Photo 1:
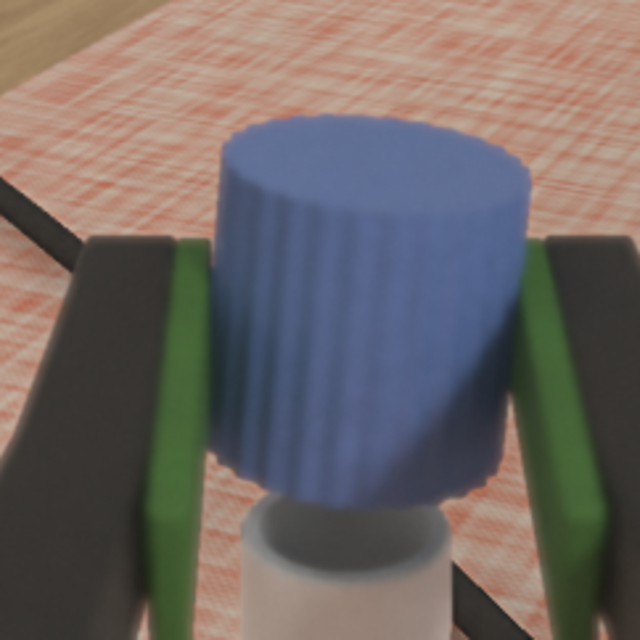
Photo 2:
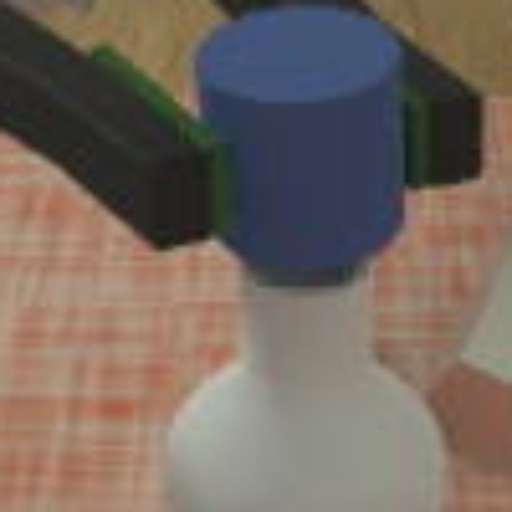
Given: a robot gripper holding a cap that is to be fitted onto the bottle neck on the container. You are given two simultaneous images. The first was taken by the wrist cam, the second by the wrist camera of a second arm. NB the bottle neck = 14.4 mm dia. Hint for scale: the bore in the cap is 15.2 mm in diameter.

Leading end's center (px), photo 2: (308, 216)
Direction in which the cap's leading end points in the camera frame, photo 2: [0.13, 0.73, 0.66]
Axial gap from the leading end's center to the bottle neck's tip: 6.0 mm
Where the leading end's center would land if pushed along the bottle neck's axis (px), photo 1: (350, 518)
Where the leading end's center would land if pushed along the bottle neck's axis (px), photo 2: (308, 265)
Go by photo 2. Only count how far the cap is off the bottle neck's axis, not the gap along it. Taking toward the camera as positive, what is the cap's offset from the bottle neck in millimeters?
1.1 mm
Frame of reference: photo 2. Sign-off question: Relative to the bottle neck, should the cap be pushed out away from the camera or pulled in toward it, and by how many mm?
Out away from the camera, 1.1 mm
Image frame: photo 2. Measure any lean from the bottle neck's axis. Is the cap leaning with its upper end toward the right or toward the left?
Its upper end is leaning toward the left.
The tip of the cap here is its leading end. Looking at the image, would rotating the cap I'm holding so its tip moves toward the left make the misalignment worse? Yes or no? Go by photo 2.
No
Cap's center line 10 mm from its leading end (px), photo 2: (302, 134)
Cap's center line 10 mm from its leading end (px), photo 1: (363, 299)
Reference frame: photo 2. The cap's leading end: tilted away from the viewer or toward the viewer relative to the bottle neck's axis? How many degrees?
Away, 4.8 degrees
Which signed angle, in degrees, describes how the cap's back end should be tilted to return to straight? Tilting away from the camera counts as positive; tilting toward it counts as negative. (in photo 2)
+4.8°
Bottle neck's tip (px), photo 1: (346, 526)
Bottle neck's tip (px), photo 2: (306, 260)
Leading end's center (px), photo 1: (351, 438)
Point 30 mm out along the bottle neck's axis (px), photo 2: (305, 0)
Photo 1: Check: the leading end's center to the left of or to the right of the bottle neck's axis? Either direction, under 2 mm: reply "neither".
neither
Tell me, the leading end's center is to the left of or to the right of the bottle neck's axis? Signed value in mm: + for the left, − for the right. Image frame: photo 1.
-0.3
